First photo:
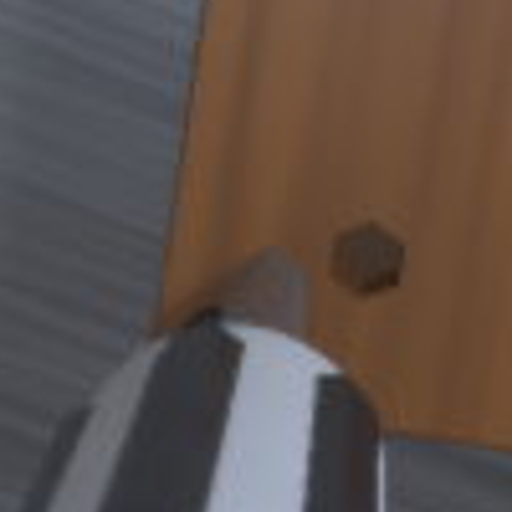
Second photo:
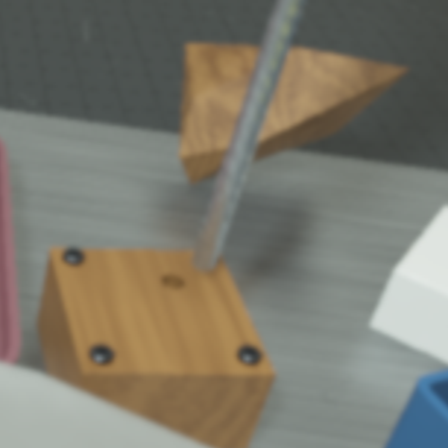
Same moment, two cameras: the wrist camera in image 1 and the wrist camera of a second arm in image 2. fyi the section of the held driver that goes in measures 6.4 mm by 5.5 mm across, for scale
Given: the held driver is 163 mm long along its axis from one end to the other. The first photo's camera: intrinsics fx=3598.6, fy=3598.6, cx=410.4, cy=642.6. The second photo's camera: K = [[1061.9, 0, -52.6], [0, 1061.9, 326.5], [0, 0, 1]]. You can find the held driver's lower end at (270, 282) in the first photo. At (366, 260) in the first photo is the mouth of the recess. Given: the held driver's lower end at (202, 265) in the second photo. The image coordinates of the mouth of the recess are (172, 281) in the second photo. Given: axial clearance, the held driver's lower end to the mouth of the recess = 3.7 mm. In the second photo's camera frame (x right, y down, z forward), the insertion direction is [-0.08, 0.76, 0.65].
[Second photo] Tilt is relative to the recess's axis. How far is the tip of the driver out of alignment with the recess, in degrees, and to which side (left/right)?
2 degrees, left
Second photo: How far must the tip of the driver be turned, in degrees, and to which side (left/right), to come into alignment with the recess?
2 degrees, right
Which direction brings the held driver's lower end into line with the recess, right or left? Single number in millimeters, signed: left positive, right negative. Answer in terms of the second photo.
6.1
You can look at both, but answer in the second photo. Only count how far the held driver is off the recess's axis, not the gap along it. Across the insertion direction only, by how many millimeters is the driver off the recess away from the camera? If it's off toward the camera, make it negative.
+5.5 mm
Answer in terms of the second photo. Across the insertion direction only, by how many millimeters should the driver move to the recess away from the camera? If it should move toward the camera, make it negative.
-5.5 mm
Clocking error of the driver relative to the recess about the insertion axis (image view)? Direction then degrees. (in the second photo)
CCW 10 deg
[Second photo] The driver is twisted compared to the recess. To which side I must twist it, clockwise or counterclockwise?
Clockwise
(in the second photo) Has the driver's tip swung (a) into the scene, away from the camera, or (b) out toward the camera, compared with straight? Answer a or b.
a
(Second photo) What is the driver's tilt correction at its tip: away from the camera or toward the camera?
The tip needs 3° toward the camera.
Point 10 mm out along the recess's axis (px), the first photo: (365, 283)
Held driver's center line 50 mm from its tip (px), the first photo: (249, 379)
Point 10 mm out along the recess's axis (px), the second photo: (181, 251)
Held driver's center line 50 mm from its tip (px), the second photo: (256, 103)
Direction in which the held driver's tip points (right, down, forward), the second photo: [-0.09, 0.72, 0.69]
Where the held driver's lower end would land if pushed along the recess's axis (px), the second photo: (198, 276)
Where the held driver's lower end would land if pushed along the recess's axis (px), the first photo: (271, 274)
